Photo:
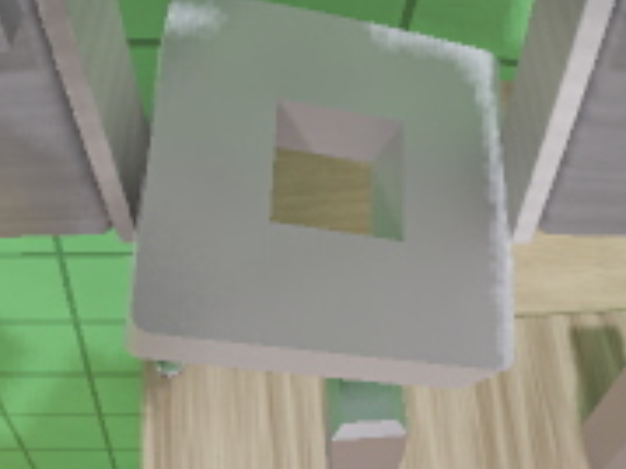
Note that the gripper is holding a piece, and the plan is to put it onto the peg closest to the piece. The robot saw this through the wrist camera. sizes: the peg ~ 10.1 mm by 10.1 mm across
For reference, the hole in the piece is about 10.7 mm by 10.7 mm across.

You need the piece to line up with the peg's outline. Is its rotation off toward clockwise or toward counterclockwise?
It's off toward clockwise.
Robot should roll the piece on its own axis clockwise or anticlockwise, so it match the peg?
anticlockwise
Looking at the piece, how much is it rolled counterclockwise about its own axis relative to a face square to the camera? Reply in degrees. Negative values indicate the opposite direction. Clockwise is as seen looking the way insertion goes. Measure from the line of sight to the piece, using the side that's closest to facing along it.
+30
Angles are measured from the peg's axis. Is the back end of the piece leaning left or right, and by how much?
Right, 18°
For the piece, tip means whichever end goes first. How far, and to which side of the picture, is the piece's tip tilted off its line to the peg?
18° to the left
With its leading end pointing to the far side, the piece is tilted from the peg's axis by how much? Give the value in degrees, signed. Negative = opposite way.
+11
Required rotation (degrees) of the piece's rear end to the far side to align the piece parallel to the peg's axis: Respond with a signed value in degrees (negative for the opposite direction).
+11
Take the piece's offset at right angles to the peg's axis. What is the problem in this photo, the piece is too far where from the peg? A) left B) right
A
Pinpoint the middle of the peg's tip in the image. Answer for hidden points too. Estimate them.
(367, 397)
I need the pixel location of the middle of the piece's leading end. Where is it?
(311, 207)
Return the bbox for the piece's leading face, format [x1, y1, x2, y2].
[121, 38, 469, 391]
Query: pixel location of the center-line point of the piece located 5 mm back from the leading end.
(329, 184)
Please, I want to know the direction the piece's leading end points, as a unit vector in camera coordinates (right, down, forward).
[-0.29, 0.24, 0.93]
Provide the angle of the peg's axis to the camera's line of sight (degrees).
23°
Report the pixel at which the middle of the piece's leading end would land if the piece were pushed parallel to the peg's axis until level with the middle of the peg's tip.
(316, 397)
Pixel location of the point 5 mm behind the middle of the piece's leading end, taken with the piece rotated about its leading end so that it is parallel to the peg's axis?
(311, 172)
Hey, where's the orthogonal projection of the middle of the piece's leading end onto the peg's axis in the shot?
(387, 208)
